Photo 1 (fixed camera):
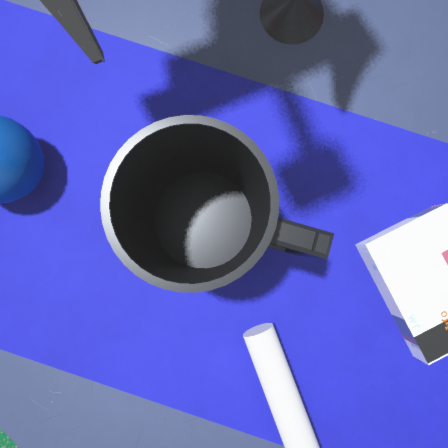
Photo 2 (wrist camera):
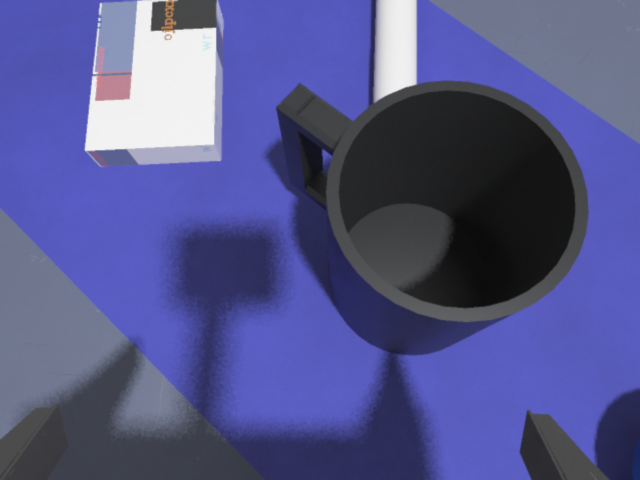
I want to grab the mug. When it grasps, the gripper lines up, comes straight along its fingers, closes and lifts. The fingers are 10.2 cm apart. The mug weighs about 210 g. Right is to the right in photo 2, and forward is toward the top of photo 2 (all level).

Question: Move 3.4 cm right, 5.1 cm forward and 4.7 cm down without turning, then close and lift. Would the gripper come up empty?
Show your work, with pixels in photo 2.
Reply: Open fingertips: (253, 259) and (558, 260)
Their height above the table: 6.0 cm
Way in: clear.
The fingers overlap it by 4.3 cm from their tips.
Width at the pads: 6.8 cm
Once gripped, the pads press on it about 10° from head-on.
Weight: about 210 g
Center of mass: (410, 237)
The pads can hold that.
Answer: No.

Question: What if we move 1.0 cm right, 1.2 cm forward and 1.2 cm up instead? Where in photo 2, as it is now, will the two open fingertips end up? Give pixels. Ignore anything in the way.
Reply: (90, 368) and (583, 373)

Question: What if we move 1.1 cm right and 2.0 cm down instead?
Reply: (145, 422) and (540, 427)

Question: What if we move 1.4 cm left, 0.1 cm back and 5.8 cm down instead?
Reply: (109, 420) and (418, 424)

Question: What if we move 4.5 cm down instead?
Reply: (137, 419) and (471, 424)

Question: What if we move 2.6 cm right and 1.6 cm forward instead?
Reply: (184, 353) and (630, 357)
